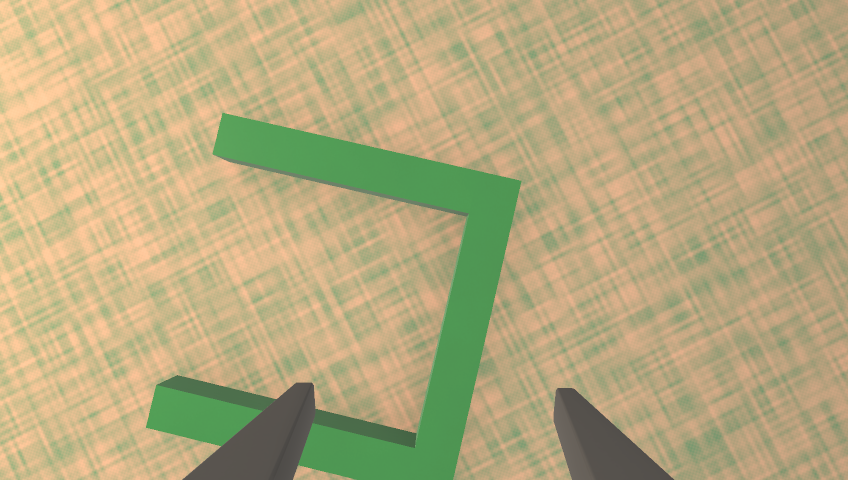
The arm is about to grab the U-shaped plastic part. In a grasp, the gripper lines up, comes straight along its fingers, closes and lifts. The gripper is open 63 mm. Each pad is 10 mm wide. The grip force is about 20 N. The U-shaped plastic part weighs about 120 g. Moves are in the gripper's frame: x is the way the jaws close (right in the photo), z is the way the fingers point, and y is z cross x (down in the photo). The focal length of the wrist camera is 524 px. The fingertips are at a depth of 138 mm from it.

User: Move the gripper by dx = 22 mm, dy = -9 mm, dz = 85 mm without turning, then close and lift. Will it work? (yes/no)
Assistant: no
